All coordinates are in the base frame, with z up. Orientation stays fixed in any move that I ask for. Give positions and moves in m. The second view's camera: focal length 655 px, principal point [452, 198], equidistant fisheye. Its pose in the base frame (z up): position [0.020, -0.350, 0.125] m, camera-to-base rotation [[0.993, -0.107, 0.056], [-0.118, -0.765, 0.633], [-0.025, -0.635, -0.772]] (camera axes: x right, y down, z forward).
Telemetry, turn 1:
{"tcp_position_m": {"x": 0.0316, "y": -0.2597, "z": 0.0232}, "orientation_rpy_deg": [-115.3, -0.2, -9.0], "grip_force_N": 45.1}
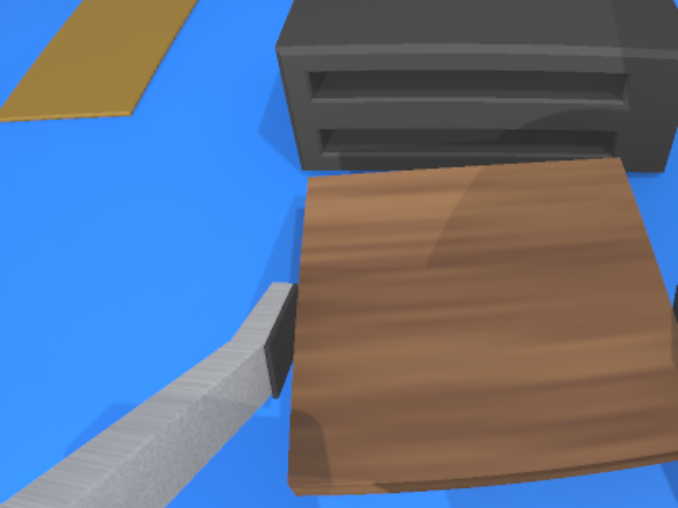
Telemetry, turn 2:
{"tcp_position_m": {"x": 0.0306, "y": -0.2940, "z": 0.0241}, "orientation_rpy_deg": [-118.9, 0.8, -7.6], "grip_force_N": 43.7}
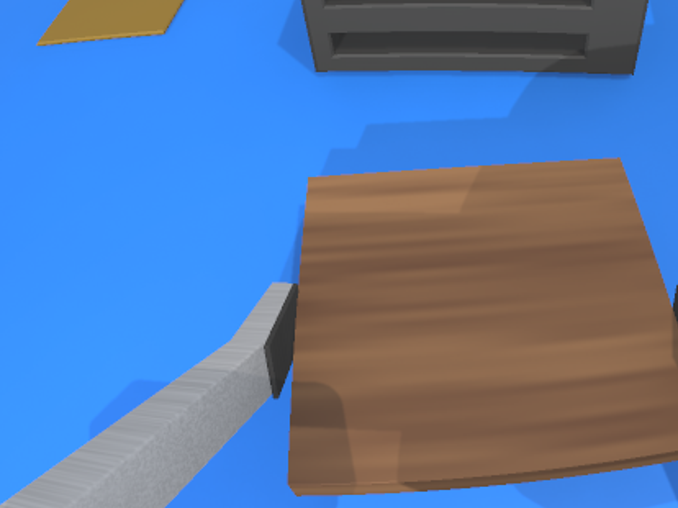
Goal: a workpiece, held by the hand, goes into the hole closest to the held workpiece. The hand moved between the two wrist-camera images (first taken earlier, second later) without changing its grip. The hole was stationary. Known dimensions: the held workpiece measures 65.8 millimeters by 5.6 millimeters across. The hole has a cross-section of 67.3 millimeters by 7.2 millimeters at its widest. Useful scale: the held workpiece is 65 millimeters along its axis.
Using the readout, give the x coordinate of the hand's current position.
0.0306
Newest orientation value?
[-118.9, 0.8, -7.6]
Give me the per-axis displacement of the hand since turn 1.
{"x": -0.0010, "y": -0.0343, "z": 0.0009}
